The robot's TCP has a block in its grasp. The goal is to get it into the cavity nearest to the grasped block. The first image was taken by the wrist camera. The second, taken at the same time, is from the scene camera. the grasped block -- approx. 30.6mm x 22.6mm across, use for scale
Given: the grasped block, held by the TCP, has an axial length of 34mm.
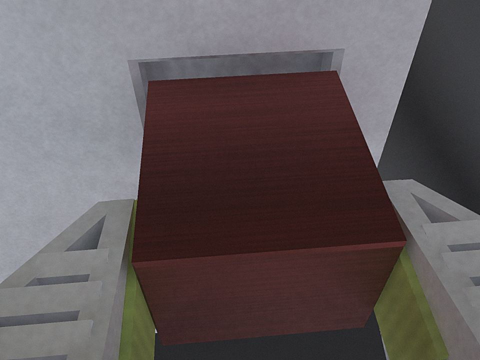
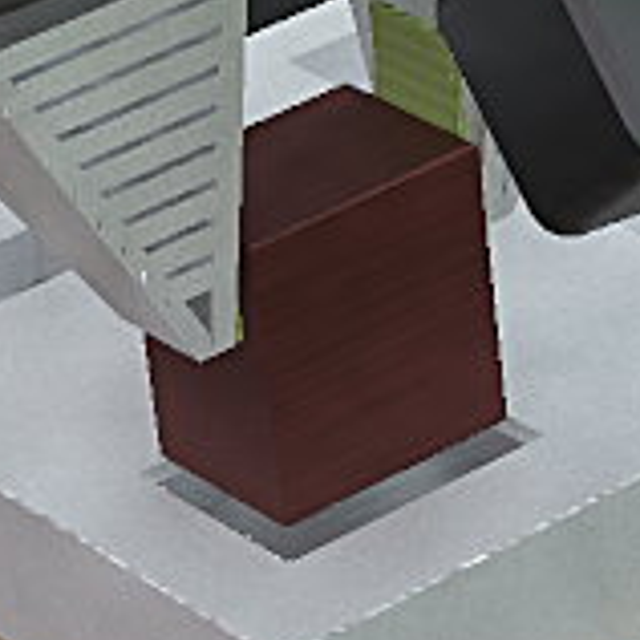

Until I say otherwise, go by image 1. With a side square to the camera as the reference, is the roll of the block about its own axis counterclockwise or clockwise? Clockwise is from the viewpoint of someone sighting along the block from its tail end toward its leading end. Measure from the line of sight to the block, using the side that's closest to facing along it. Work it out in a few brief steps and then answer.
Across its leading end, its midline runs from (161, 132) to (324, 122)
Square to the camera, that would run from (162, 138) to (324, 115)
So it's rolled about 6° clockwise
=> Clockwise
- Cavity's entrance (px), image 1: (238, 119)
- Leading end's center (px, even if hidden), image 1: (243, 127)
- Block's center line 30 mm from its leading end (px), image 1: (263, 272)
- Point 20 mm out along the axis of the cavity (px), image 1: (249, 203)
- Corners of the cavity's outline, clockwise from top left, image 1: (137, 67), (335, 56), (317, 160), (159, 171)
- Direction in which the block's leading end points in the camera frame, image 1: [-0.09, -0.74, 0.67]
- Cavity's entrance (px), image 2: (341, 454)
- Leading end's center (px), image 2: (334, 440)
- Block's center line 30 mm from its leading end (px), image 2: (304, 198)
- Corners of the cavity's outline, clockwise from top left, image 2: (155, 473), (388, 360), (527, 435), (292, 553)
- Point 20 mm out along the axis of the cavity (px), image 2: (321, 295)
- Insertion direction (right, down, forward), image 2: [0.09, 0.86, 0.51]
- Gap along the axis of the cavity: 2.2 mm
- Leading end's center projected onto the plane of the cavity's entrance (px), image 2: (336, 457)
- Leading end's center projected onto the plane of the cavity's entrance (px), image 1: (242, 119)
